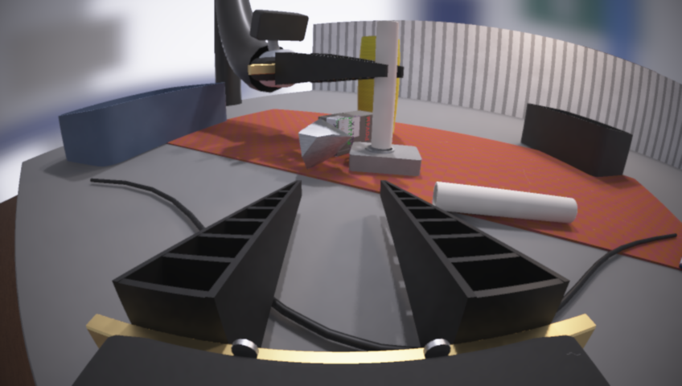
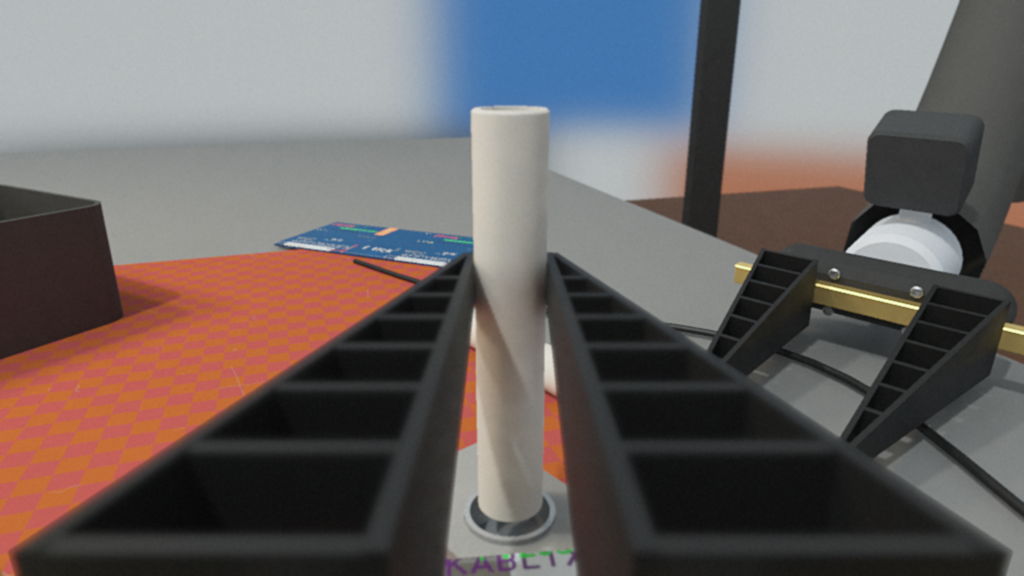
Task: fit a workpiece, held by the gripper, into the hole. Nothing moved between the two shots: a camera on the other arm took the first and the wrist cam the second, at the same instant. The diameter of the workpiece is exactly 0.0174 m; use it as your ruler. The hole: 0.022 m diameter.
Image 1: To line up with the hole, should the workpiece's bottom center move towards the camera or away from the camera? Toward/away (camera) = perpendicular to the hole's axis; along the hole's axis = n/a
away
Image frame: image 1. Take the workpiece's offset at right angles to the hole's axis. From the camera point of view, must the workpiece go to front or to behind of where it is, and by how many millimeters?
To behind, 1.0 mm
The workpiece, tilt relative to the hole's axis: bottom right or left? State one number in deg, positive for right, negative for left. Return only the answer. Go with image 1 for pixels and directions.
0
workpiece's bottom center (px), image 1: (381, 146)
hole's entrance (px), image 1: (379, 147)
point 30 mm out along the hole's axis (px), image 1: (382, 112)
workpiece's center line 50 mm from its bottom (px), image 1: (385, 87)
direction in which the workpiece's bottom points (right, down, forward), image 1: [-0.03, 0.91, 0.42]
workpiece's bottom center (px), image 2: (510, 500)
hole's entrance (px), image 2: (509, 509)
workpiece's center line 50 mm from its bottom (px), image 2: (510, 332)
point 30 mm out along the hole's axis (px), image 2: (509, 411)
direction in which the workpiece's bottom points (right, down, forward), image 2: [0.00, 0.95, 0.32]
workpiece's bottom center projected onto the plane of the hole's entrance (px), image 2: (510, 505)
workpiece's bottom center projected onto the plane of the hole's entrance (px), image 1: (381, 148)
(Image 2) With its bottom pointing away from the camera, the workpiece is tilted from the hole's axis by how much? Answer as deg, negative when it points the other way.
0
